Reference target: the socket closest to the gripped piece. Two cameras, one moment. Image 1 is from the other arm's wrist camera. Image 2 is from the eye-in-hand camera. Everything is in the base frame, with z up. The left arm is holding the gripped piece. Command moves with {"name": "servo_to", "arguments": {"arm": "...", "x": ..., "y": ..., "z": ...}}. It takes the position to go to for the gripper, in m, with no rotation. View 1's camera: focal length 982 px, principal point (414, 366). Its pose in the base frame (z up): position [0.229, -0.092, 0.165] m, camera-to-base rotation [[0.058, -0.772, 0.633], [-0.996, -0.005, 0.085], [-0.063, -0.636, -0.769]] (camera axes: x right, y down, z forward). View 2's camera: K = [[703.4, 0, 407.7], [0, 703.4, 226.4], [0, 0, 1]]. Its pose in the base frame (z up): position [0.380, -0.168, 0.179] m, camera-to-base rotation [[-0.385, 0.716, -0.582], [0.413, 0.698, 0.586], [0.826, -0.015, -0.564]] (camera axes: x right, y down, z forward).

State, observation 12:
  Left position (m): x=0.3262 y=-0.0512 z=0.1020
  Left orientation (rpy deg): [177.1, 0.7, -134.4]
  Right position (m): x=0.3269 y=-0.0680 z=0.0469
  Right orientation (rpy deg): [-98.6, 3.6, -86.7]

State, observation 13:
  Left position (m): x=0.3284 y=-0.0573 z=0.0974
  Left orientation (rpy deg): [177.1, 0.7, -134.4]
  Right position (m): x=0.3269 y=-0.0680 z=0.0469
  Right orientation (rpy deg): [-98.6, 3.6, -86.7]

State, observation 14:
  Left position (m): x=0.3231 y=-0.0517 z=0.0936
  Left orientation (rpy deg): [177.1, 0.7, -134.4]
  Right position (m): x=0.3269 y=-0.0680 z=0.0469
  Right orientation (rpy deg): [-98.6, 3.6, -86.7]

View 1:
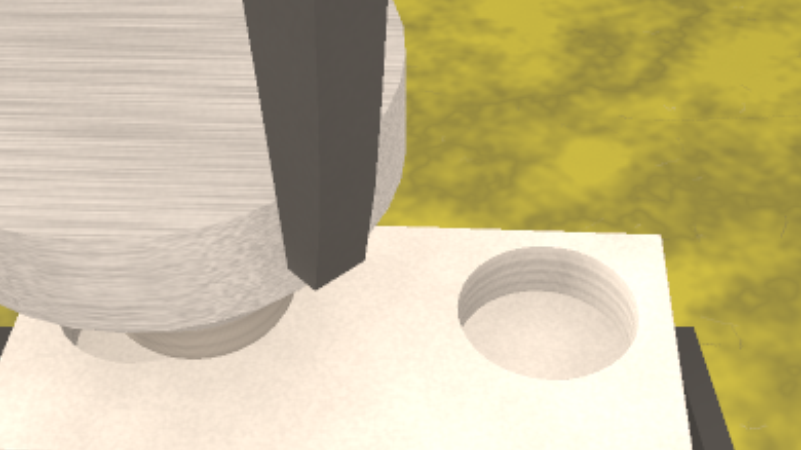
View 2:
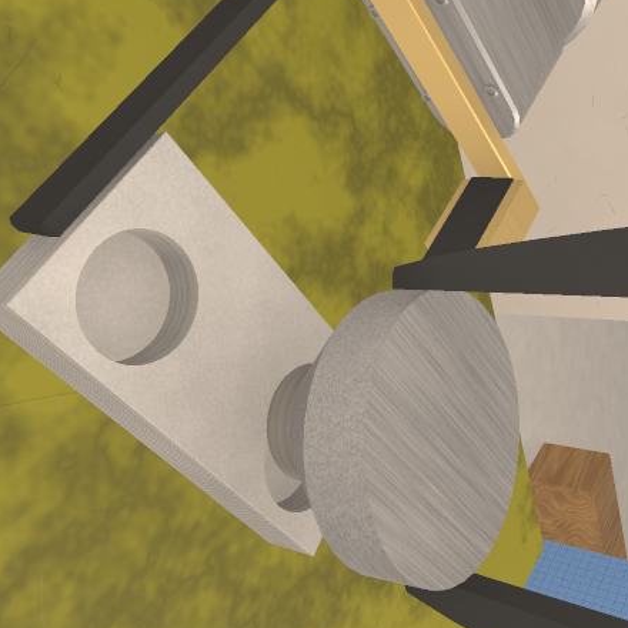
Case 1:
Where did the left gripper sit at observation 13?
x=0.3284 y=-0.0573 z=0.0974
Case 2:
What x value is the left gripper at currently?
0.3231 m
